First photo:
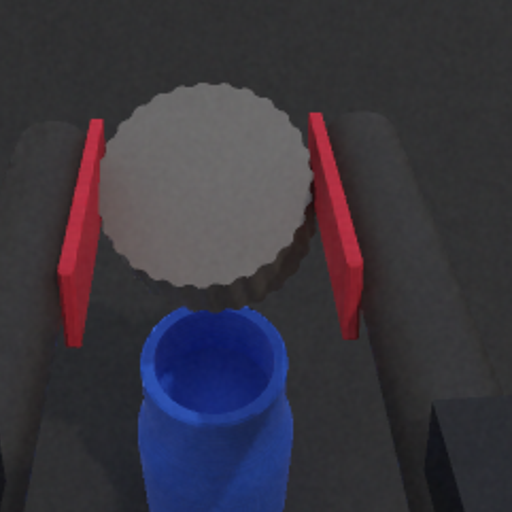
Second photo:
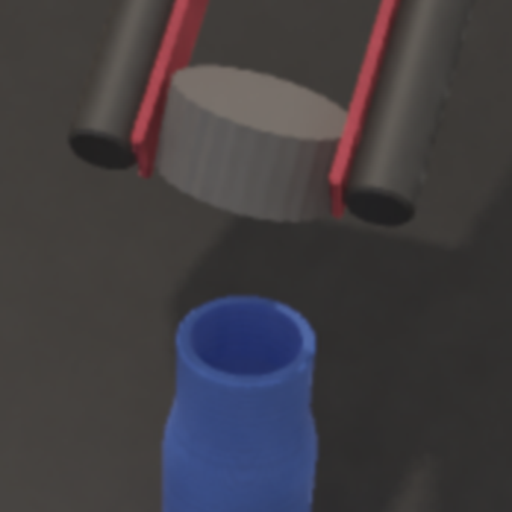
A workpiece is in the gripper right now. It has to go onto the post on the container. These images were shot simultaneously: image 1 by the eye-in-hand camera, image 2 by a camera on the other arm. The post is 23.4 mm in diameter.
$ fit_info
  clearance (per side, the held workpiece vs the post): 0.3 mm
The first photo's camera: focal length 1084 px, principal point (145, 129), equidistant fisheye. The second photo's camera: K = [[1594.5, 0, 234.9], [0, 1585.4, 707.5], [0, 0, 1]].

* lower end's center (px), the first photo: (215, 214)
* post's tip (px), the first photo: (214, 360)
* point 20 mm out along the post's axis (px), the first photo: (212, 291)
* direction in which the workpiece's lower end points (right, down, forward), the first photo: [0.19, 0.41, 0.89]
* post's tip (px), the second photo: (246, 338)
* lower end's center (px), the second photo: (243, 182)
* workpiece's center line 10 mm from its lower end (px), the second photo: (260, 117)
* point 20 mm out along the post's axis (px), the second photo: (251, 239)
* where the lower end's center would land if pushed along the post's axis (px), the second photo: (235, 352)
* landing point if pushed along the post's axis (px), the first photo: (217, 338)
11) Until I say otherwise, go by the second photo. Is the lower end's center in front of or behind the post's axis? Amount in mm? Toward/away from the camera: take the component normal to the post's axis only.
4 mm in front
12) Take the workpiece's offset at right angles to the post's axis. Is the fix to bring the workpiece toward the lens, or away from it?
Away from the lens, 4 mm.
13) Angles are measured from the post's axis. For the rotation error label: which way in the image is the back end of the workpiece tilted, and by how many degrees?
Right, 11°
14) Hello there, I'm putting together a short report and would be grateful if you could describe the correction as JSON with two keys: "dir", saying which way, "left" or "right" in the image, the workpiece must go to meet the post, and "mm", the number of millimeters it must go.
{"dir": "right", "mm": 2}
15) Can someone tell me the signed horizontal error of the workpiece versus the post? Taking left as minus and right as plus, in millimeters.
-2 mm
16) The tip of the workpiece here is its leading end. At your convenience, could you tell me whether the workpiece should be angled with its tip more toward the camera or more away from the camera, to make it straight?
Away
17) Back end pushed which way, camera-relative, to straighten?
Toward the camera.
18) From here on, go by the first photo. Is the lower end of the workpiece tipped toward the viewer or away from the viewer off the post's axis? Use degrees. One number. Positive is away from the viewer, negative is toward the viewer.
18
